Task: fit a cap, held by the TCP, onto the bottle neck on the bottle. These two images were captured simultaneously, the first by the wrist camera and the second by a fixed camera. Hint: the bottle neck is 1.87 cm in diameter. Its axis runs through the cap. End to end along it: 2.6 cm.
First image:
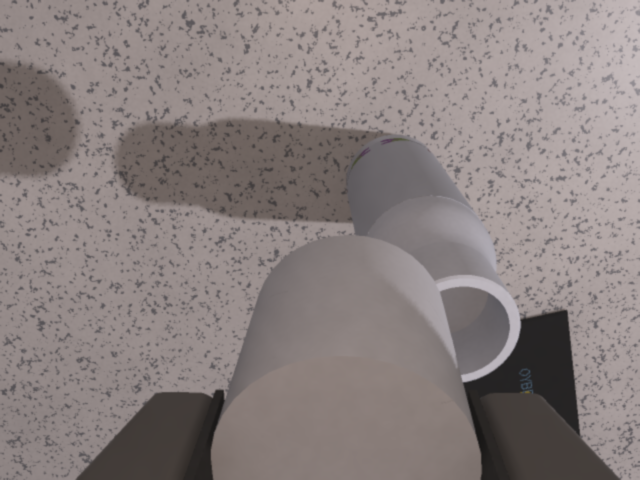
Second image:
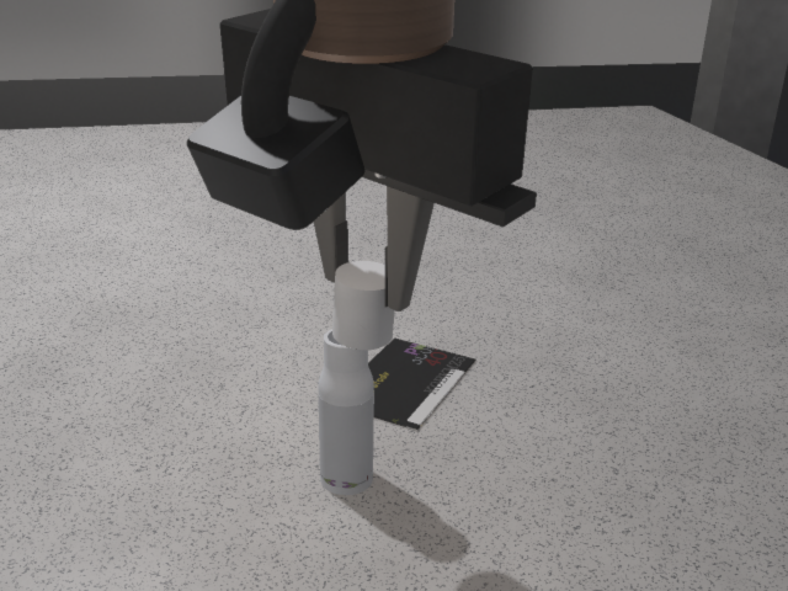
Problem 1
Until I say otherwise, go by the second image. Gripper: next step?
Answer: Swing the cap's rear end 3° to the left and 4° away from the viewer, pivoting on its leading end. Move the cap 6.8 mm to the left and 17.9 mm away from the viewer. Then slide it straight on.
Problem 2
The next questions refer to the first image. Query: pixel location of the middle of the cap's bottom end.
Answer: (349, 321)
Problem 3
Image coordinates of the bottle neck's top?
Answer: (458, 332)
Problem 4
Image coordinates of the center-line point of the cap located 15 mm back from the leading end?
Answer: (347, 393)
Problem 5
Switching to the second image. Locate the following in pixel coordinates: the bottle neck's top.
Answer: (345, 336)
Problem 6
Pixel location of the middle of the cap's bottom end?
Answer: (362, 334)
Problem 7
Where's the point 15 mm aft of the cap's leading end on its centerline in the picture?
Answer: (364, 301)
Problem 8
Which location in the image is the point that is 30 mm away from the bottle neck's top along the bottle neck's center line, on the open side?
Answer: (345, 271)
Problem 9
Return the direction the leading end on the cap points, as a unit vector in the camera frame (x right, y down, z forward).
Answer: [-0.08, 0.87, 0.49]
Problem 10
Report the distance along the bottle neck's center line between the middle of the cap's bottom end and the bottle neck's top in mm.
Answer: 10.8 mm
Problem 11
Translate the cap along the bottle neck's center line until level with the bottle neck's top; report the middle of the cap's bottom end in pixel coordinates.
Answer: (362, 357)
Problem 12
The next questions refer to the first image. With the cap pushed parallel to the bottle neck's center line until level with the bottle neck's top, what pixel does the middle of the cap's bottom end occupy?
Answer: (344, 282)
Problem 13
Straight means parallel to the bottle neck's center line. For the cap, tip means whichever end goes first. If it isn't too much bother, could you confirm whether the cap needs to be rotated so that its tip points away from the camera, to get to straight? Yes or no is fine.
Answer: No
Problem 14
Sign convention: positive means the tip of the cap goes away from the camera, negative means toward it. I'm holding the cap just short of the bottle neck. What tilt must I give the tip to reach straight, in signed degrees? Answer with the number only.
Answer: -2
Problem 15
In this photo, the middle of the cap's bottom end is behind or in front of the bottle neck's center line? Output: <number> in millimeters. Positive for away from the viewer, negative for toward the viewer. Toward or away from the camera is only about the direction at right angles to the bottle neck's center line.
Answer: -13.2
